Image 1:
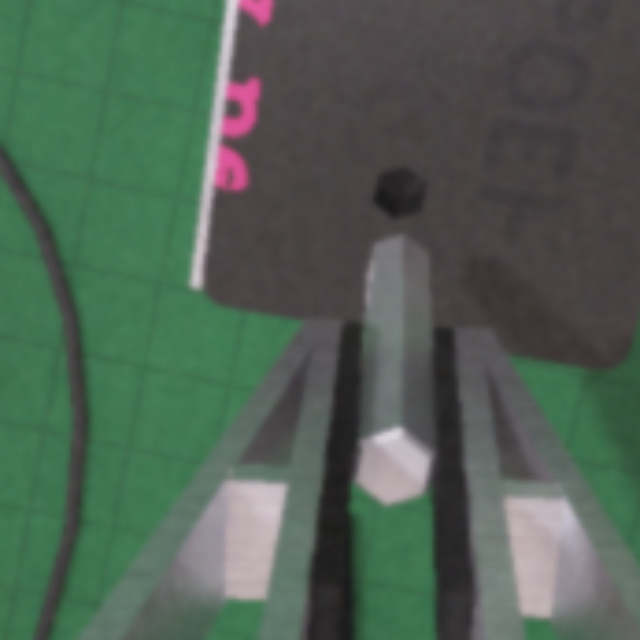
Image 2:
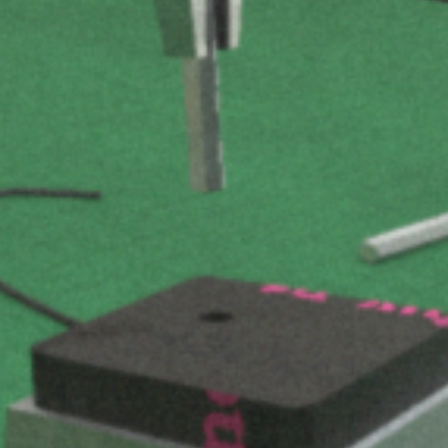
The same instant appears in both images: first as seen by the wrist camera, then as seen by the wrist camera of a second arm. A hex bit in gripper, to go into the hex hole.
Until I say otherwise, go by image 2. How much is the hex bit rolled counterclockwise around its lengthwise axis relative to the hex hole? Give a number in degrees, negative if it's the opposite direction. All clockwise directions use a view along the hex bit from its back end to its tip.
0
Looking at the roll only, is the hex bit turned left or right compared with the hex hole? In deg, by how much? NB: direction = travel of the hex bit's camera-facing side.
0°
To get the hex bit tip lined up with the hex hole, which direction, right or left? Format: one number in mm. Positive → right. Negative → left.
0.1
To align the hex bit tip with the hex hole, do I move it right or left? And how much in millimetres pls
Right, 0.1 mm
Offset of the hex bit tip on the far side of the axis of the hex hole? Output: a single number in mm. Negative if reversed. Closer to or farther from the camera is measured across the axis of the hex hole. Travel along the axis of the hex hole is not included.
0.1
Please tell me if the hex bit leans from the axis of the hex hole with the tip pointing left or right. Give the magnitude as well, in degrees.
0°
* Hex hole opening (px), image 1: [400, 193]
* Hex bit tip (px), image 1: [398, 262]
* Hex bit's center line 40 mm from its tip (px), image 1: [393, 457]
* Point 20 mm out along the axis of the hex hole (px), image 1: [398, 251]
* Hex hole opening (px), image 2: [216, 317]
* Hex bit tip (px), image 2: [207, 188]
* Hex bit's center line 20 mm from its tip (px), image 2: [200, 75]
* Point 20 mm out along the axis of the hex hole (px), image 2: [209, 204]
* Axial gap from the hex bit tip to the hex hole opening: 22.8 mm
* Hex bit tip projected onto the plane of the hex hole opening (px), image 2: [215, 317]
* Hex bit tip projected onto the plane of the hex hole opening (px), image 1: [400, 194]
